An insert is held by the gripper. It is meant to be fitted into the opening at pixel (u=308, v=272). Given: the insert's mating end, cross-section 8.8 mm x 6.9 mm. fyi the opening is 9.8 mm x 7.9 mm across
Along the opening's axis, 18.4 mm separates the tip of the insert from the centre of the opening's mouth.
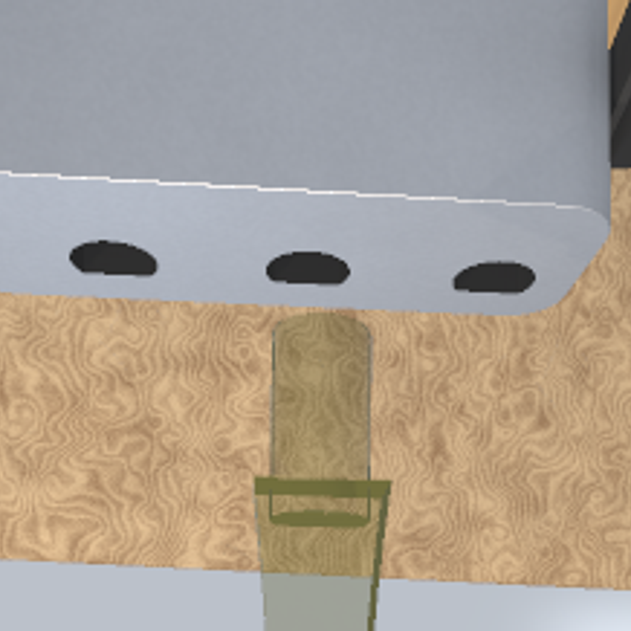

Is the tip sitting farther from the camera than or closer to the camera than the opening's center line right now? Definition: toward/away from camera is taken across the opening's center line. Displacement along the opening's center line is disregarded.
closer

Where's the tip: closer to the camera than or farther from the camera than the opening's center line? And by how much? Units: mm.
closer, 27 mm
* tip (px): [322, 332]
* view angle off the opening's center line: 64°
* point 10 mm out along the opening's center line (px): [308, 356]
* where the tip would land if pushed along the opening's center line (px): [321, 127]
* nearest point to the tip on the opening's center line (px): [308, 428]
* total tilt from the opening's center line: 1°
